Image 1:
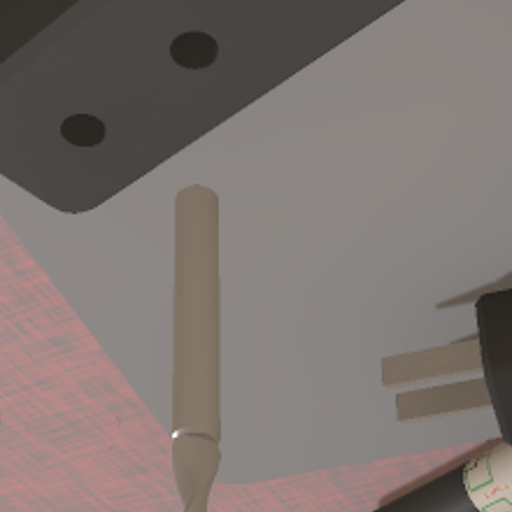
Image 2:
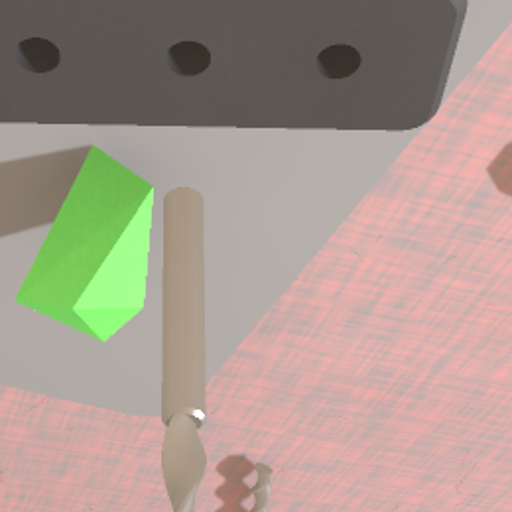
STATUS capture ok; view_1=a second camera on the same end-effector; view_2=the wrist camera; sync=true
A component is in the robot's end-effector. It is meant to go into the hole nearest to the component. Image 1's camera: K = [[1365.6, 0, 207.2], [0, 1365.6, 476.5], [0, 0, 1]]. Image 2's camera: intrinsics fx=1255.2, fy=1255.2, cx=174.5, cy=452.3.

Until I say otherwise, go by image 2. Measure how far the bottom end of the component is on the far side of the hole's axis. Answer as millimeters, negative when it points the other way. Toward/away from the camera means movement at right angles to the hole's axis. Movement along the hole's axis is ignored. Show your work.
Image 2: leading end at (183, 197), hole at (188, 58)
Image 1: leading end at (196, 197), hole at (194, 50)
Let g be the gap along the axis, d the offset away from image 2's camera, and s the offset to the right in image 2
s ≈ -0.7 mm
In image 2 it looks 16.8 mm out along the axis: 0.67 g + 0.74 d = 16.8
In image 1 it looks 16.2 mm out along the axis: 0.68 g - 0.51 d + 0.53 s = 16.2
Solving: g = 24.7 mm, d = 0.4 mm
So: 0.4
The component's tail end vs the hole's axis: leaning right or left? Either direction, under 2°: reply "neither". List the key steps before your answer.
Leading end at (183, 197)
30 mm back along its center line: (183, 398)
If it were straight, that would be at (184, 398)
The difference has a component of 0.3 px left
At about 8.74 px/mm, that's 0.3 / 8.74 = 0.0 mm
Its tail end leans asin(0.0 / 30) = 0° that way
So: neither
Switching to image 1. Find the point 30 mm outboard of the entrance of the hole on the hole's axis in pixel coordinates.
(193, 236)
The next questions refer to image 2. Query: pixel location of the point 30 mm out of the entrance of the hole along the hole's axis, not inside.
(189, 229)
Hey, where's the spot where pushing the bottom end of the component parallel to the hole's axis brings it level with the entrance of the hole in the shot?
(183, 59)
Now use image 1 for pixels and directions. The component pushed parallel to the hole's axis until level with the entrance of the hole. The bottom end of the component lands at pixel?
(197, 46)
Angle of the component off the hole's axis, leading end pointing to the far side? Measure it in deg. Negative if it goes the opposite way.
0
